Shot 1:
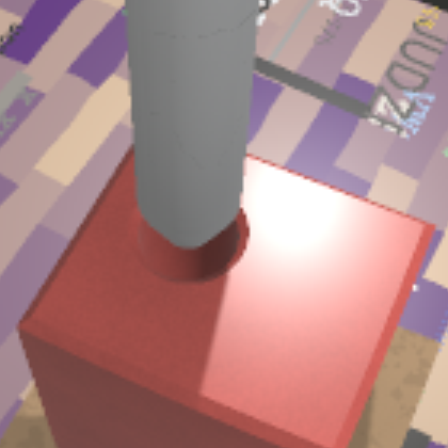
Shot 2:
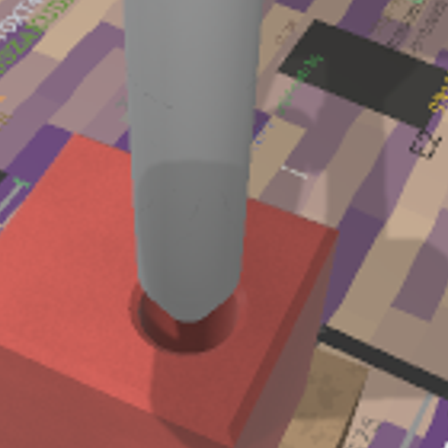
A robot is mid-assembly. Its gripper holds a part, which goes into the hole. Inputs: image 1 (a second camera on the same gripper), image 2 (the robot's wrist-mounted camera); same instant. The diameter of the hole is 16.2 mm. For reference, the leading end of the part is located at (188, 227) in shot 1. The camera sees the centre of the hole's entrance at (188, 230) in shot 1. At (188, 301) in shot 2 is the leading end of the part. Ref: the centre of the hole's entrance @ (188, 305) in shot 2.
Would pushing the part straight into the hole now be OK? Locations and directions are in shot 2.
Yes. It's lined up and straight, so slide it straight in.
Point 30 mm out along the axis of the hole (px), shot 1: (190, 116)
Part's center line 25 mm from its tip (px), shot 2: (190, 205)
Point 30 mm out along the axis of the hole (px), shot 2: (190, 187)
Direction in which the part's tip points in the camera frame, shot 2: [0.00, 0.65, 0.76]
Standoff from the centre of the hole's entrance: 1.0 mm
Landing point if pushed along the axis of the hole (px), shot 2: (188, 305)
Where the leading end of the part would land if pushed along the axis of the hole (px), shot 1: (188, 230)
